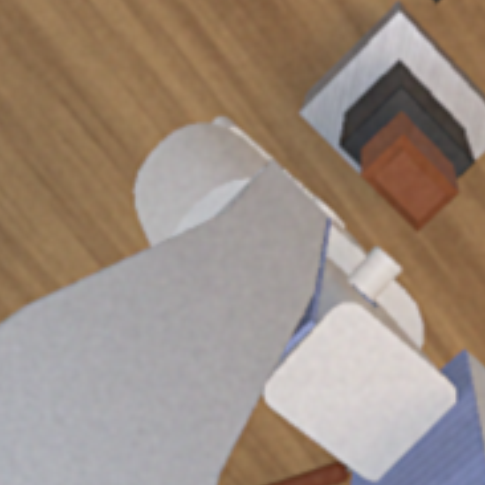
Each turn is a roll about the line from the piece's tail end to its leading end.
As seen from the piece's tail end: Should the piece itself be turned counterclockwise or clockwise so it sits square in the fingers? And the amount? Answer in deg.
clockwise, 2°
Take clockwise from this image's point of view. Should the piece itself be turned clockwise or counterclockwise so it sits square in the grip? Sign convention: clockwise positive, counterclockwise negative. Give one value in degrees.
2
